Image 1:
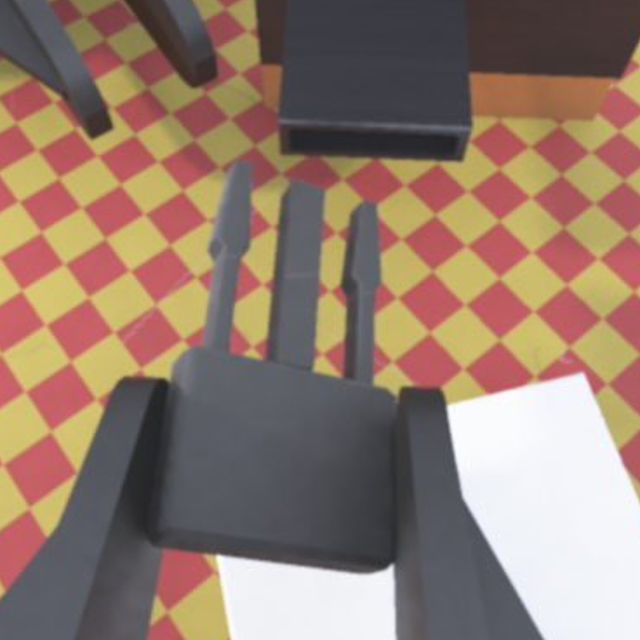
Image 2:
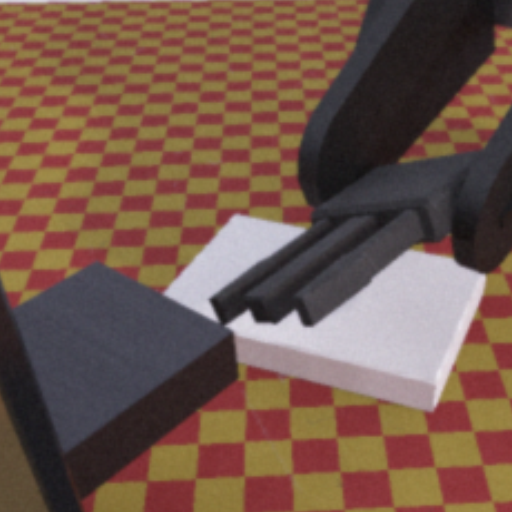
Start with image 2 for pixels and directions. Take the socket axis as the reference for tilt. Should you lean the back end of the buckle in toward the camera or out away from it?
away
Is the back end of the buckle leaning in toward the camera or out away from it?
toward
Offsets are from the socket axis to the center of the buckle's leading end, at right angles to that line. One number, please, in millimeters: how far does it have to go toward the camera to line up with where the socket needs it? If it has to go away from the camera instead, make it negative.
-7.2 mm
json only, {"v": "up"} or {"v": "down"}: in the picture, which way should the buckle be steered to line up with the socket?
{"v": "up"}
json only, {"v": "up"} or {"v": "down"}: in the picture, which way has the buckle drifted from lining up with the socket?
{"v": "down"}
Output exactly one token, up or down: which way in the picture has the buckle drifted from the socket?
down
